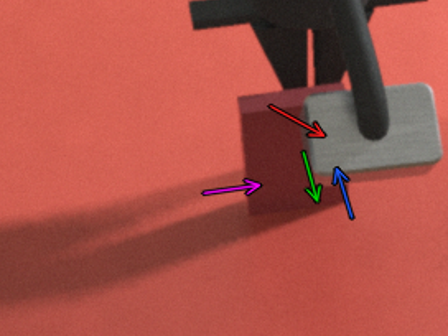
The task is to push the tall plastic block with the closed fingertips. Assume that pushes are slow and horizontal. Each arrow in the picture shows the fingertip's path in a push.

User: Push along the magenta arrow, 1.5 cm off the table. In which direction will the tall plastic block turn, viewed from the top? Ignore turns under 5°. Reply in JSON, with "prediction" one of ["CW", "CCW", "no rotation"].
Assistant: {"prediction": "no rotation"}
